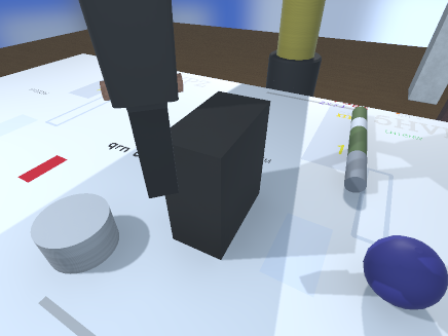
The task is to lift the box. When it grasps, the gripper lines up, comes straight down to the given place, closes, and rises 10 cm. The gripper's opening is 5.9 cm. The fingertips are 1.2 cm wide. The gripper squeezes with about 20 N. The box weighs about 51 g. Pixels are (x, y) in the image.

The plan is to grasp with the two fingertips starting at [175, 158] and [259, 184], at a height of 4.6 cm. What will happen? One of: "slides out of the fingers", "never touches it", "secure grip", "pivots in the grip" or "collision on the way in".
secure grip
